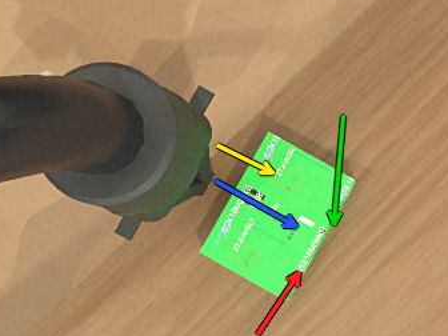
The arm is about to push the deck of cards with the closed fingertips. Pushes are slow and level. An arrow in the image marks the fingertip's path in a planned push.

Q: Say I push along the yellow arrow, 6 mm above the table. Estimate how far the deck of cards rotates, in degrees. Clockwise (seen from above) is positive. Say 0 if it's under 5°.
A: 15
